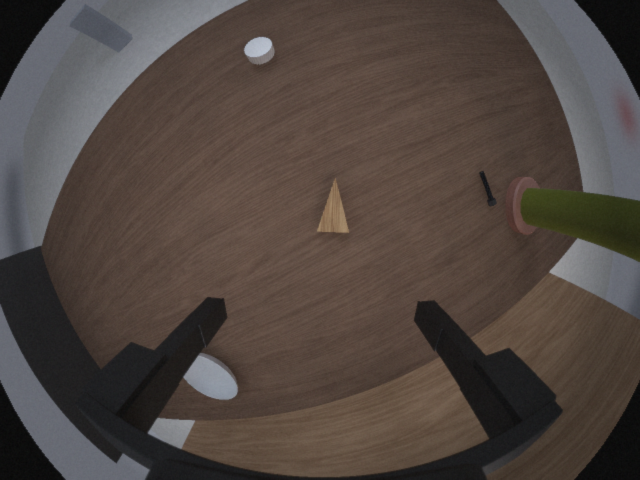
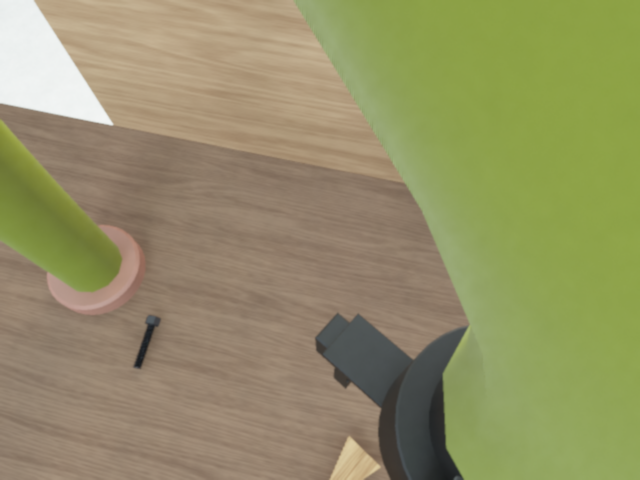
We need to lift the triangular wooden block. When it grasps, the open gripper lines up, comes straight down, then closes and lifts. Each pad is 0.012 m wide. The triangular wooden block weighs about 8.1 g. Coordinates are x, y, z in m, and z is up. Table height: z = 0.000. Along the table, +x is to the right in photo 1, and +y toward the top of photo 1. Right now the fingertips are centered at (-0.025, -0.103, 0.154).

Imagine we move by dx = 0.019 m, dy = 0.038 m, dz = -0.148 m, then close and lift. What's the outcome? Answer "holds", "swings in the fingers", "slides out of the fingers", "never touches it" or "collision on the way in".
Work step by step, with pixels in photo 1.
Open fingertips: (294, 211) and (382, 213)
Their height above the table: 0.006 m
Way in: clear.
The fingers overlap it by 0.007 m from their tips.
Width at the pads: 0.025 m
Once gripped, the pads press on it about 15° from head-on.
Weight: about 8.1 g
Center of mass: (333, 213), 0.002 m horizontally from the middle of where it's gripped
The pads can hold that.
Answer: holds

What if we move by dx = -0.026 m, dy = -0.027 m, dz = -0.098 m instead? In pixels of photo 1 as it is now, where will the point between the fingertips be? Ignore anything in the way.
(294, 284)

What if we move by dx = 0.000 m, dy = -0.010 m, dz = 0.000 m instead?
(320, 329)
